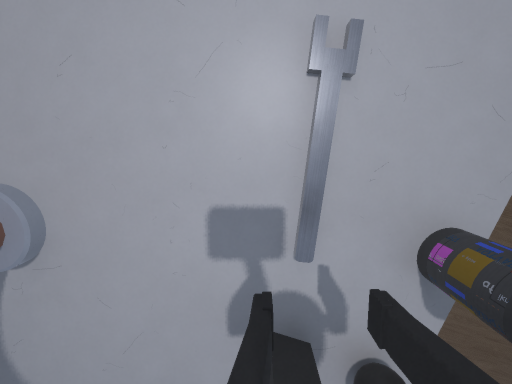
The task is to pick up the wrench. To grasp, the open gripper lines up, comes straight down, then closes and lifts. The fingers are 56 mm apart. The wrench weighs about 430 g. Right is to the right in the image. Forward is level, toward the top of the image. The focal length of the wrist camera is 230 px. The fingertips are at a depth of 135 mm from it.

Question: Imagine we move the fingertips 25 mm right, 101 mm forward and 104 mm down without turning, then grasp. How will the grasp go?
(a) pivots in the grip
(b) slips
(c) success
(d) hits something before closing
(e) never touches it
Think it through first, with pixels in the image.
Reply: Open fingertips: (292, 142) and (351, 140)
Their height above the table: 8 mm
Way in: clear.
The fingers overlap it by 3 mm from their tips.
Width at the pads: 22 mm
Once gripped, the pads press on it head-on.
Weight: about 430 g
Center of mass: (320, 139), 2 mm horizontally from the middle of where it's gripped
The pads can hold that.
Answer: c

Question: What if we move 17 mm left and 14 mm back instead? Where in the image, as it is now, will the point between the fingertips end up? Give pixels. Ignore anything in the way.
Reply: (289, 330)

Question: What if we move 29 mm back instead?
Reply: (317, 353)

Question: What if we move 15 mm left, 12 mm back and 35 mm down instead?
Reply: (287, 292)
